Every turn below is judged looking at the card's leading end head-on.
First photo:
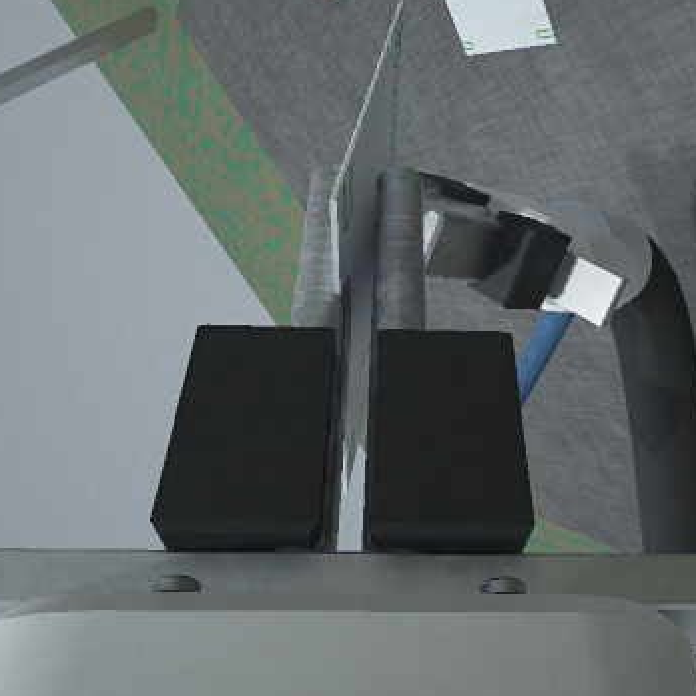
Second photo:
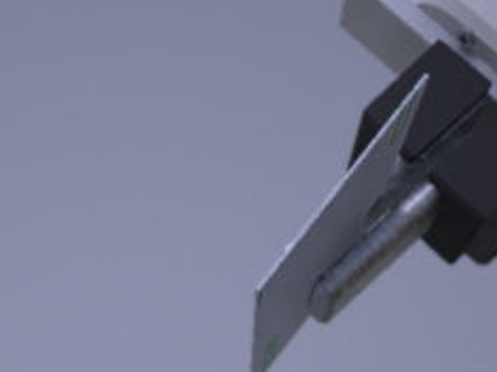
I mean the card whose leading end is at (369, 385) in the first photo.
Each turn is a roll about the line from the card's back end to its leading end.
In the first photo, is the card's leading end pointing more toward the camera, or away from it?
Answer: away

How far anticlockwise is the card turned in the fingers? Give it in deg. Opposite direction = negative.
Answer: +9
